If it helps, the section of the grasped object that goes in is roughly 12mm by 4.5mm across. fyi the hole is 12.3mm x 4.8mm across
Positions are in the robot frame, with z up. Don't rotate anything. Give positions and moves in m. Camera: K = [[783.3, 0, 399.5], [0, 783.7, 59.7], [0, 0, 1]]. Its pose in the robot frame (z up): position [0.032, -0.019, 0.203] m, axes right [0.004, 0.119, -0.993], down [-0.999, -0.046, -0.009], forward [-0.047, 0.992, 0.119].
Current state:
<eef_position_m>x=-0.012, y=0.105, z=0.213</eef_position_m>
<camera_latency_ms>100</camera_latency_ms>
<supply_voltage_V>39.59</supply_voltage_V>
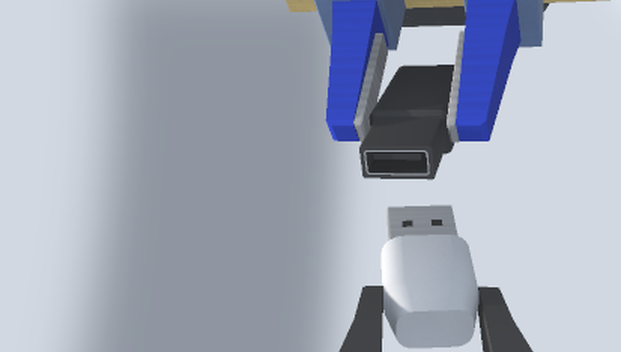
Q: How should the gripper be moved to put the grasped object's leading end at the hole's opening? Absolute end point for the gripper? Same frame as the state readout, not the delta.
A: x=-0.004, y=0.113, z=0.218

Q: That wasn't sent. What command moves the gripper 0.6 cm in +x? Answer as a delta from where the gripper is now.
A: x=0.006, y=0.000, z=0.000
